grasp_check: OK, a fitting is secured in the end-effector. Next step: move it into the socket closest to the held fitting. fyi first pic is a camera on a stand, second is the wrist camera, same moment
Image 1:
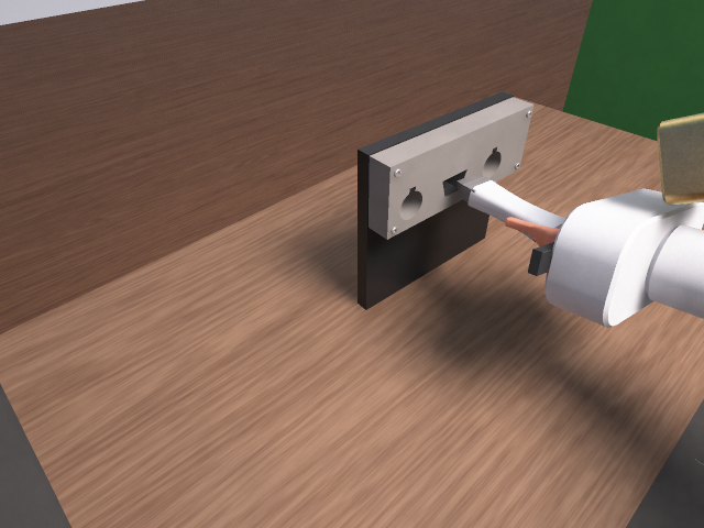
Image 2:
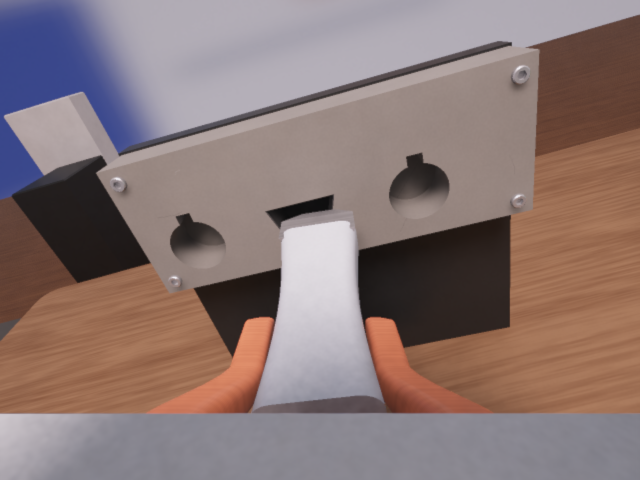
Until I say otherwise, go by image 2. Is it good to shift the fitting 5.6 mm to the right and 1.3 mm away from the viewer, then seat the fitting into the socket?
Not yet. That move goes the wrong way. Roll the fitting 5° anticlockwise, as seen from its rear end. Shift the fitting 5.6 mm to the left and 1.3 mm away from the viewer. Then slide it straight in.
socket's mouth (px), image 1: (453, 184)
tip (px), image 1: (461, 183)
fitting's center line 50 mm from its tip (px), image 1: (520, 214)
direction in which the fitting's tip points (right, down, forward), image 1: [-0.62, -0.50, 0.60]
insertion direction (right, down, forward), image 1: [-0.64, -0.49, 0.59]
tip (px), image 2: (320, 219)
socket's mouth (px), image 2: (304, 220)
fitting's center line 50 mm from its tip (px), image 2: (320, 317)
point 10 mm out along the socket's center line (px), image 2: (304, 233)
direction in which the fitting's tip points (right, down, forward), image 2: [0.00, -0.52, 0.85]
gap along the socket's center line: 2.1 mm
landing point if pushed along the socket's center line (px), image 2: (320, 216)
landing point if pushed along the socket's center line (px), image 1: (459, 181)
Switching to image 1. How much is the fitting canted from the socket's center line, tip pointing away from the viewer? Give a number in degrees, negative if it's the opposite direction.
+1
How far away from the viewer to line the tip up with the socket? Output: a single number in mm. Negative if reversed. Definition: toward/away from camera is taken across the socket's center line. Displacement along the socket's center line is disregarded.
-4.8
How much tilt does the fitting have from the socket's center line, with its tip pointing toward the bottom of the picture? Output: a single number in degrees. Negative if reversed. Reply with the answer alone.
-1
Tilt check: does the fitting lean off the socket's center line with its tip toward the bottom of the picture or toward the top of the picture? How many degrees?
up, 1°
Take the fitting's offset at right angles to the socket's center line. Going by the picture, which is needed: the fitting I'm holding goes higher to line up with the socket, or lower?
lower
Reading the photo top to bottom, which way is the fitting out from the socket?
Toward the top
